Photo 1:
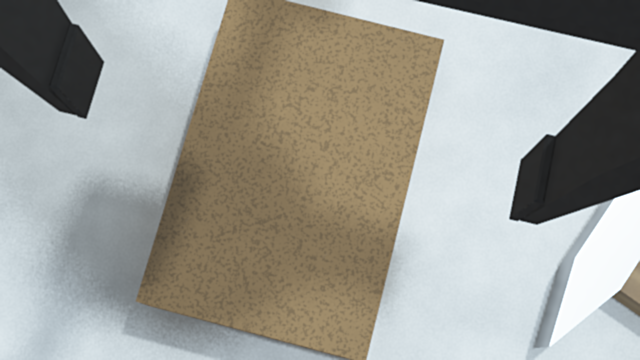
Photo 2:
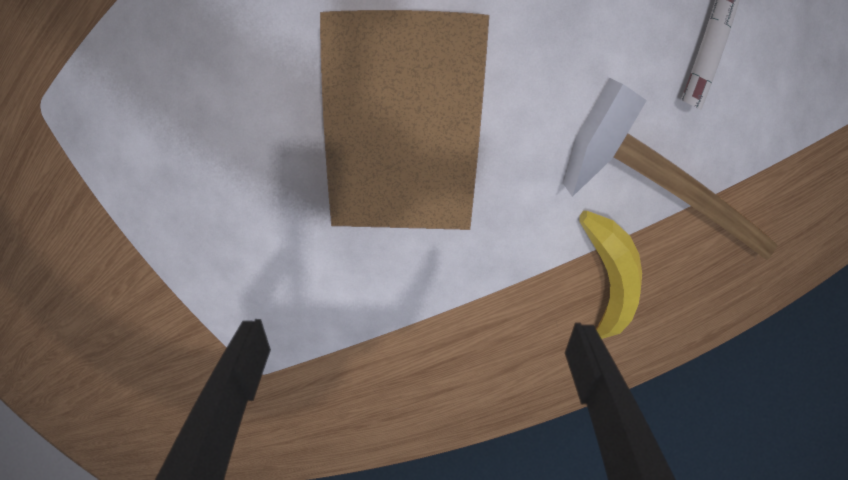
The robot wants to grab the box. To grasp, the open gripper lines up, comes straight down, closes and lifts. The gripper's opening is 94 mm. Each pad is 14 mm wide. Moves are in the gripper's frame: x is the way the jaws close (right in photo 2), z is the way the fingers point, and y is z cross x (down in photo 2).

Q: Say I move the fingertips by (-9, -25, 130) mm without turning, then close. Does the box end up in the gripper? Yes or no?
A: No

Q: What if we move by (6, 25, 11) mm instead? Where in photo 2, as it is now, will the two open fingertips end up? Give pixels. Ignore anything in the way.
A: (305, 362) and (559, 363)

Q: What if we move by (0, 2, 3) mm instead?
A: (271, 332) and (564, 336)

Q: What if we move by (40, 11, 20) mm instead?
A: (398, 319) and (641, 314)
